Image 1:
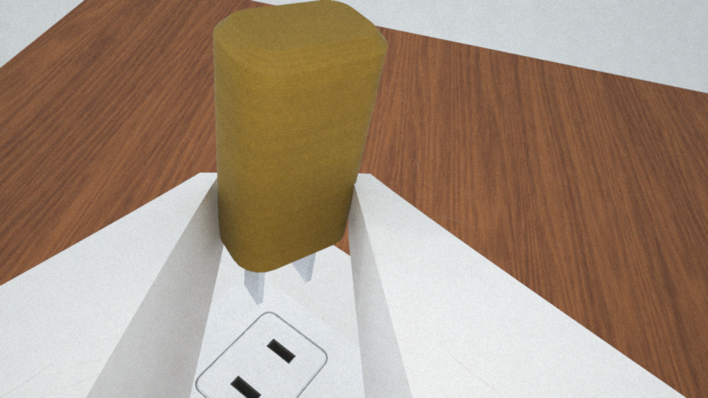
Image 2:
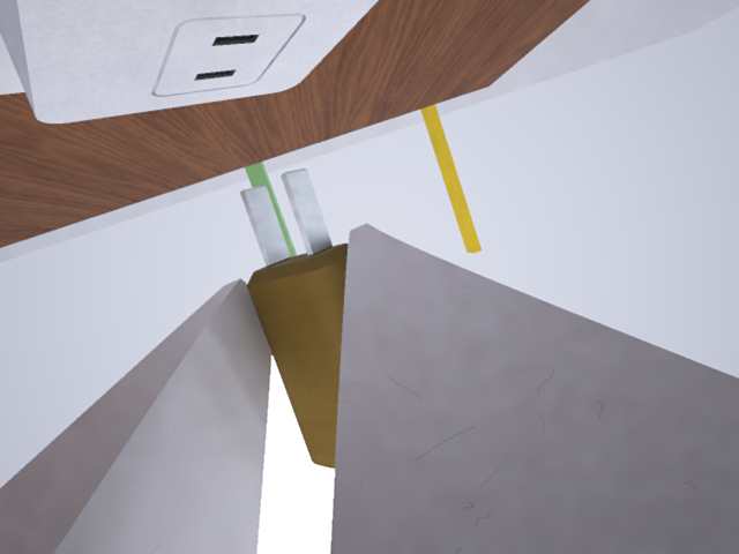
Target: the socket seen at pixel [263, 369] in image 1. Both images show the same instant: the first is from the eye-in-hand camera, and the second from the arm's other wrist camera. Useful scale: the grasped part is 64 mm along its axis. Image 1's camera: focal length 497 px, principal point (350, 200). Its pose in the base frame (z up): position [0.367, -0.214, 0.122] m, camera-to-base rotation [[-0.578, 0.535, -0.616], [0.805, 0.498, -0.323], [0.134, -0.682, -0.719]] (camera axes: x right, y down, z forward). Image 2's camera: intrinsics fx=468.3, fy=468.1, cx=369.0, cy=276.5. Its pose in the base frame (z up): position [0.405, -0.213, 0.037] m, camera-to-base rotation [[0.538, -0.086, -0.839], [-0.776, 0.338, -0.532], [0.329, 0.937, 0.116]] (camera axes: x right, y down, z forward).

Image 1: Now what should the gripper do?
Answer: Tilt the grasped part's tail end 2° nearer to the camera, pivoting on its leading end. Twist it 20° anticlockwise, as seen from its tail end. Shift the grasped part 2.6 mm to the left and 11.6 mm nearer to the camera. Then push it straight in.
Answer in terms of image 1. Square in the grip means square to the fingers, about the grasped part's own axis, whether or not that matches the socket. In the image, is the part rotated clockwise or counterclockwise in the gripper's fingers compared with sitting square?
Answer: counterclockwise
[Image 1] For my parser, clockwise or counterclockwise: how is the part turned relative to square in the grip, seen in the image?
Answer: counterclockwise
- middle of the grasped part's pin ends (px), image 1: (278, 283)
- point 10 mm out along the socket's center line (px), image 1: (264, 350)
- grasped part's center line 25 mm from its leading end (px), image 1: (285, 208)
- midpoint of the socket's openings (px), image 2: (225, 58)
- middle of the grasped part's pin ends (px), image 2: (272, 179)
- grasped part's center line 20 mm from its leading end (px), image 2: (304, 271)
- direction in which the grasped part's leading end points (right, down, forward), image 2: [-0.30, -0.94, -0.16]
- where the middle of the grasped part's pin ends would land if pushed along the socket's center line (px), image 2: (236, 81)
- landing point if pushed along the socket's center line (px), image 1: (275, 327)
